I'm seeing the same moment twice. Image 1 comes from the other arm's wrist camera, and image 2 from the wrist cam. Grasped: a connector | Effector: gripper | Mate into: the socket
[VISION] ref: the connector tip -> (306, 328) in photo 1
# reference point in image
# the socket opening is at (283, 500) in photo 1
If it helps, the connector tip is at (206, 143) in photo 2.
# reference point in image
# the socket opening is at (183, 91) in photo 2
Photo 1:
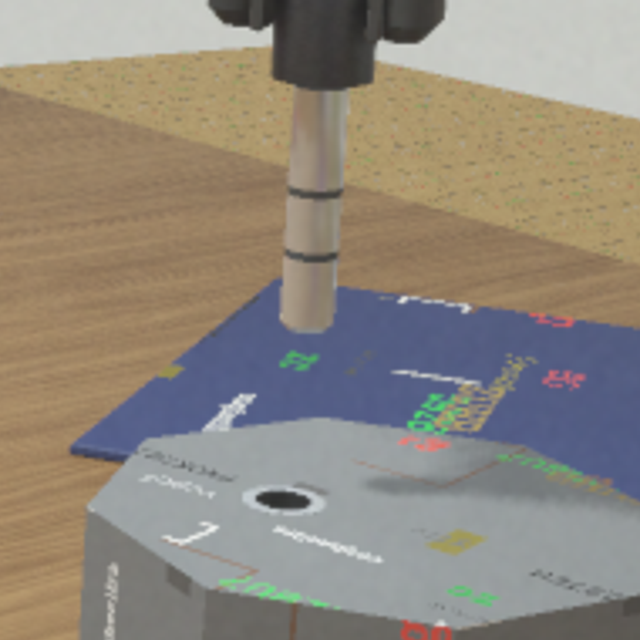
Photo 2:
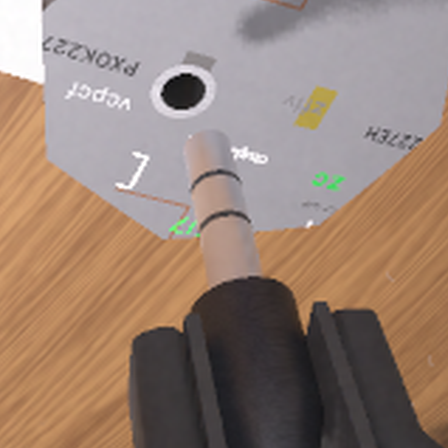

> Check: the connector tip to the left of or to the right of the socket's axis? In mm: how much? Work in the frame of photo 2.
1.3 mm right
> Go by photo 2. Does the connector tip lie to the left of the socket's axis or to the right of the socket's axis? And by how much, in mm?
1.3 mm right
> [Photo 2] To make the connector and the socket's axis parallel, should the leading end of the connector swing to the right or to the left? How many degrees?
1° left
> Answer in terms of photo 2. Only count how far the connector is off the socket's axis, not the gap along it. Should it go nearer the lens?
No
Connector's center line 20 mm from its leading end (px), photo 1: (316, 163)
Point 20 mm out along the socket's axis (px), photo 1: (297, 339)
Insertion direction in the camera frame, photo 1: [-0.06, 0.95, 0.32]
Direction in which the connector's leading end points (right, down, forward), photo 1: [-0.03, 0.94, 0.35]
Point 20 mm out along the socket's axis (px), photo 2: (203, 173)
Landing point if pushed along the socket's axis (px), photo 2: (184, 63)
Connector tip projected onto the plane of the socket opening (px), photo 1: (292, 487)
